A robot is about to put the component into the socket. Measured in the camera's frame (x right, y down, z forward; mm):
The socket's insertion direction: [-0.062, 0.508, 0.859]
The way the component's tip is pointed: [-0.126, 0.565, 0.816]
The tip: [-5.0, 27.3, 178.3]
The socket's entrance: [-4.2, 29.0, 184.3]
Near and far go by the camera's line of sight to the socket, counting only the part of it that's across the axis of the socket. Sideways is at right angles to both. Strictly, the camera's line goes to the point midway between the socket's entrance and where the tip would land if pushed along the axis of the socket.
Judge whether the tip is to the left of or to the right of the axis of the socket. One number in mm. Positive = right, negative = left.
-1
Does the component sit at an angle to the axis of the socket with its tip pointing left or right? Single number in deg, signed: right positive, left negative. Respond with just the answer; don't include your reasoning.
-3
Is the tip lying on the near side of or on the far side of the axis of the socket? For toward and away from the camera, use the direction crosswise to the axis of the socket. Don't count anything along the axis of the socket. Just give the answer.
Near side
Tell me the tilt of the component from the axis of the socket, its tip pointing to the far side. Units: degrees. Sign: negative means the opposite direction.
-4
